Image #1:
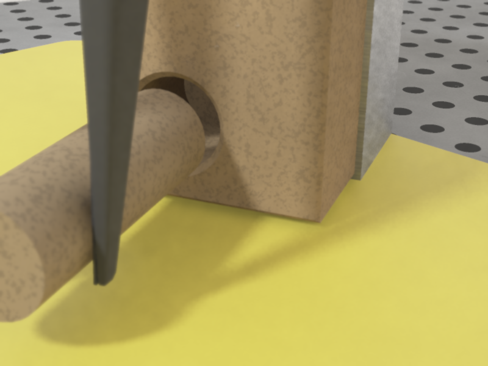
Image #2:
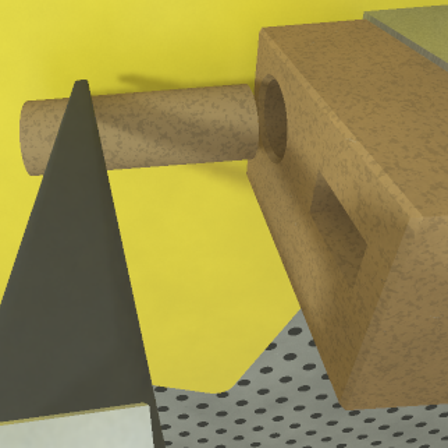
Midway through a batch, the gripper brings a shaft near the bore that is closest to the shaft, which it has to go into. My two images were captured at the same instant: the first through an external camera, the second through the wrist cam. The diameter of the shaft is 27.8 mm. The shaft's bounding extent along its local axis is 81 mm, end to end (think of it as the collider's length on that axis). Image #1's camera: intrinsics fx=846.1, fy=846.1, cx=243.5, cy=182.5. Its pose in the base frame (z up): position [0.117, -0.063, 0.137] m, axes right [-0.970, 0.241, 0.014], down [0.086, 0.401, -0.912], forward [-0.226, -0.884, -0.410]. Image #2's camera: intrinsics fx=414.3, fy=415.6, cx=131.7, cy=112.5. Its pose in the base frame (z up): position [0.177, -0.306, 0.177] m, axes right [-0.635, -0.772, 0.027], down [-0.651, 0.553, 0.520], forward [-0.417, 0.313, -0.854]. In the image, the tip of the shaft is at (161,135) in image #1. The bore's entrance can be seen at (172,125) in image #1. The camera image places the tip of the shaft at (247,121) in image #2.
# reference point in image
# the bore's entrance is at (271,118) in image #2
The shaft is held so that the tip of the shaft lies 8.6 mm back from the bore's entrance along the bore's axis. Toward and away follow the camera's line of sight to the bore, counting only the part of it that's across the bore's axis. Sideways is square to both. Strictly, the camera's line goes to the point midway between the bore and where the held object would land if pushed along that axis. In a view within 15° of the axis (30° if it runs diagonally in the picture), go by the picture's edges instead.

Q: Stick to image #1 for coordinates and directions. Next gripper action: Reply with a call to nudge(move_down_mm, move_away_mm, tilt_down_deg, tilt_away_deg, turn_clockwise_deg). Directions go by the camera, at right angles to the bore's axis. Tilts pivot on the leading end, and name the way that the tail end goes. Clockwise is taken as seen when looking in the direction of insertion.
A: nudge(-0.3, 0.2, 0, 0, 0)

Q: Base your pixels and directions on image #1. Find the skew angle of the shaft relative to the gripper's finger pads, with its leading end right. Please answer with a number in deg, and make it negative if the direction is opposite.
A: 0
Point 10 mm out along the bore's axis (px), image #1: (157,136)
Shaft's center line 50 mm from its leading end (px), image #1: (67,204)
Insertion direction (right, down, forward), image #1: [0.36, -0.38, 0.85]
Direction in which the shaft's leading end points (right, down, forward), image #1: [0.36, -0.38, 0.85]
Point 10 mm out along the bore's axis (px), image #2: (243,121)
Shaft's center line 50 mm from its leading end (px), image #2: (112,131)
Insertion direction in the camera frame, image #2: [1.00, -0.08, -0.02]
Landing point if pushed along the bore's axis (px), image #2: (270,119)
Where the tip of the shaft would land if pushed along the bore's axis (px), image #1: (174,125)

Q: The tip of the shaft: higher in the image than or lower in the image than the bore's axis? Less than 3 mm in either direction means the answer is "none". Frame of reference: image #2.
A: none
